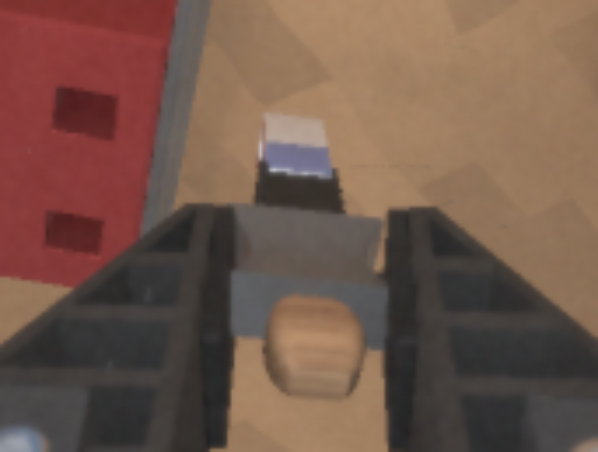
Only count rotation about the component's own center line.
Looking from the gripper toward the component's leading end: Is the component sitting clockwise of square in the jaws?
Yes
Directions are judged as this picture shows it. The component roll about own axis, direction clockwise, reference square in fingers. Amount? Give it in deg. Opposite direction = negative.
8
